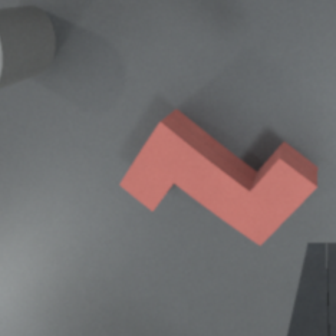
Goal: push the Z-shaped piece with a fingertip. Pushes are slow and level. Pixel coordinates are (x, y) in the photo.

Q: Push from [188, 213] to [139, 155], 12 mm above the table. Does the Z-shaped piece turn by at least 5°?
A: Yes
